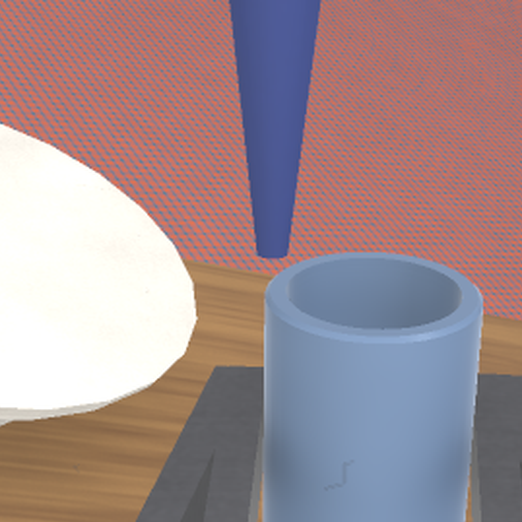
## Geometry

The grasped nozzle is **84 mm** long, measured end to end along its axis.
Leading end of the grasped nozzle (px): [272, 253]
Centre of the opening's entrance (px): [374, 291]
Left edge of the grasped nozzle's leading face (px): [256, 252]
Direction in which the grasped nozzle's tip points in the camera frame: [-0.03, 0.87, 0.49]
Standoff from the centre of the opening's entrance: 6.9 mm
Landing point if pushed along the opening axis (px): [271, 338]
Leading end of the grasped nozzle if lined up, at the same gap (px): [378, 210]
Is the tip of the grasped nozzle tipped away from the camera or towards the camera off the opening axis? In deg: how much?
0°
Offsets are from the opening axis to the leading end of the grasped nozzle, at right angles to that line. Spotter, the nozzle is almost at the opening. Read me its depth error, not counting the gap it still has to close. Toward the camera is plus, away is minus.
+9.3 mm
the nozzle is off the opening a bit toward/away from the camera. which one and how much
toward, 9.3 mm
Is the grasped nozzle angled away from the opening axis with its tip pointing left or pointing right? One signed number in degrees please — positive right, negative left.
0
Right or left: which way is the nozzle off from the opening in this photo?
It's off to the left.
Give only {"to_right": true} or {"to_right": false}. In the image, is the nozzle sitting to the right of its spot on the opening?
{"to_right": false}
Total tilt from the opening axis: 0°
